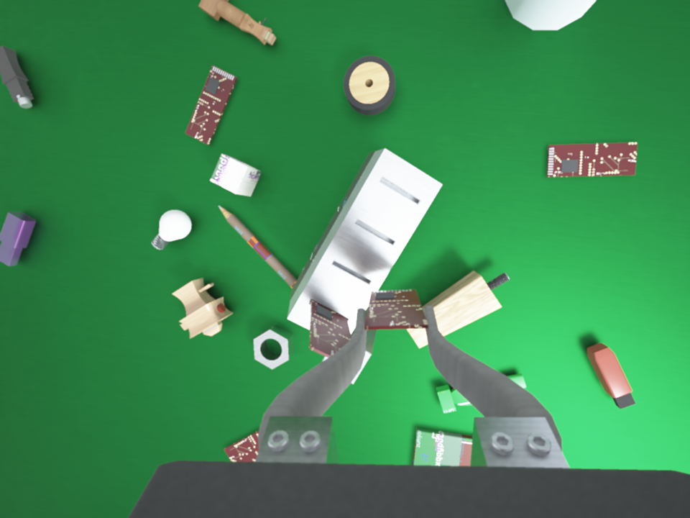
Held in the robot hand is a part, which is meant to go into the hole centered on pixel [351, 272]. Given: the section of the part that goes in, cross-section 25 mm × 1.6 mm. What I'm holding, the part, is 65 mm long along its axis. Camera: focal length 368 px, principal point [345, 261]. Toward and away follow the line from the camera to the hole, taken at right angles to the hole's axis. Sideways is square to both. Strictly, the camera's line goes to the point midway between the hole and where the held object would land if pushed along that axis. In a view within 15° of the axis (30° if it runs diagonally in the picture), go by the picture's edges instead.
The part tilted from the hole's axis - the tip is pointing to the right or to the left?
Right
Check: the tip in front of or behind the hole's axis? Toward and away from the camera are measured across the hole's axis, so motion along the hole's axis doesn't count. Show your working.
Tip at [393, 291], hole at [351, 272]
Gap along the axis ≈ 13.9 mm
Pushed straight in, it lands at [388, 284]
Its miss has a component of 27.3 px away from the viewer
Scale that way ≈ 1.59 px/mm
Offset = 27.3 / 1.59 = 17.2 mm
=> Behind
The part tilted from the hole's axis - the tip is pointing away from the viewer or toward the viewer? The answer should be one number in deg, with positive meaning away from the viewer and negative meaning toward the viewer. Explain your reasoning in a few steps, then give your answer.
Tip at [393, 291]
50 mm back along its center line: [395, 316]
If it were straight, that would be at [417, 327]
The difference has a component of 19.0 px toward the viewer
At about 2.1 px/mm, that's 19.0 / 2.1 = 9.0 mm
Its rear end leans asin(9.0 / 50) = 10° that way, so its tip points away from the viewer
=> 10
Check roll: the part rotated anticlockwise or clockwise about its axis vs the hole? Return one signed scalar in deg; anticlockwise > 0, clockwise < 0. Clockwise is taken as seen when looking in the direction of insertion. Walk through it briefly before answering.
Across its tip, its midline runs from [371, 292] to [415, 290]
Matched to the hole, that would run from [374, 280] to [412, 302]
So it's rolled about 34° anticlockwise
=> 34
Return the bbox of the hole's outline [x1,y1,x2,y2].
[332, 261, 371, 284]
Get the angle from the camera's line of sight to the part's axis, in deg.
13°
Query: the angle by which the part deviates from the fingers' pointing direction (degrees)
18°
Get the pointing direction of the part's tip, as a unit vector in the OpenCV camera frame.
[0.11, -0.14, 0.98]
